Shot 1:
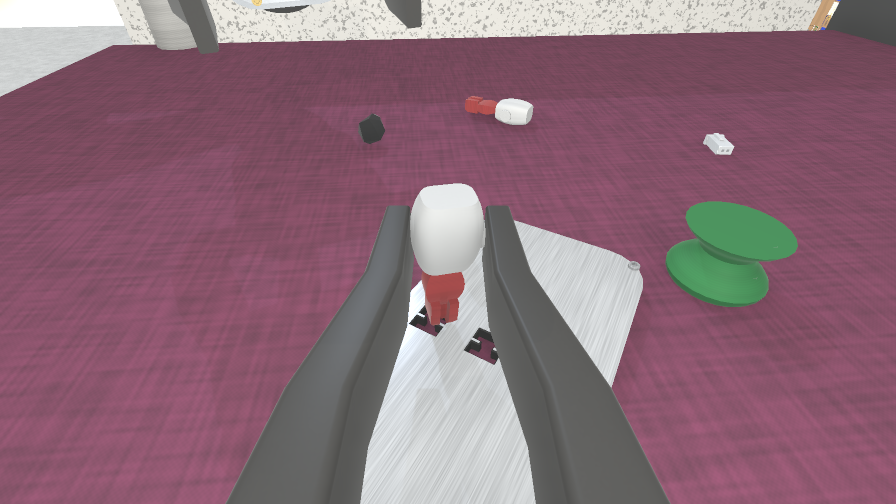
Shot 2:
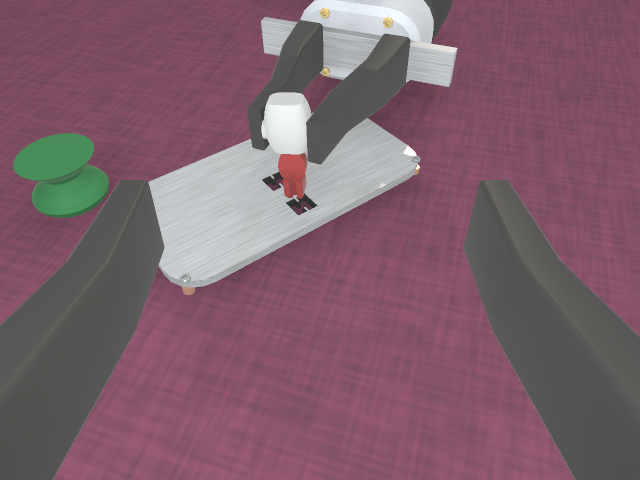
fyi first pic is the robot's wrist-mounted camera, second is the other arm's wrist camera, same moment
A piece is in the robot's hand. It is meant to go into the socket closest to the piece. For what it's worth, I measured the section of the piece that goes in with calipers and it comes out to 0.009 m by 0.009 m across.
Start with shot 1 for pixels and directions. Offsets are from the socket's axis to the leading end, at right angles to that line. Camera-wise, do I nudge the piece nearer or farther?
farther
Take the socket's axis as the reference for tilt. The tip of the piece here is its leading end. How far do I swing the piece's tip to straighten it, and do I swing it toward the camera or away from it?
3°, toward the camera
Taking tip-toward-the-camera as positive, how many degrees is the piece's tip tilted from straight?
-3 degrees
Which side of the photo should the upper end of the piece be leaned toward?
The left.
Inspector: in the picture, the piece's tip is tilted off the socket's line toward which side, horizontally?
Left
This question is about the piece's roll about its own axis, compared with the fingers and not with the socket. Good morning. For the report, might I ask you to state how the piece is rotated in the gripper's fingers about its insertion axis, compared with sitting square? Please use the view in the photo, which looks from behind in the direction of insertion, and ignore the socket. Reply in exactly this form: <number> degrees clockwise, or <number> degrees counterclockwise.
15 degrees counterclockwise
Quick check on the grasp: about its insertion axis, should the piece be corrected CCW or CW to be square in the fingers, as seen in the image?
CW
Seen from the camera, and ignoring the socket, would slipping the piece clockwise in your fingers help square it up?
Yes
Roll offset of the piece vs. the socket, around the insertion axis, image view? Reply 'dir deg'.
cw 44
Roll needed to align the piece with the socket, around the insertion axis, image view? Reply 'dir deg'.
ccw 44
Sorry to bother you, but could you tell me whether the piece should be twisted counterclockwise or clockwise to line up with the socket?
Counterclockwise
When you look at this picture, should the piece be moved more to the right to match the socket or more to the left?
left
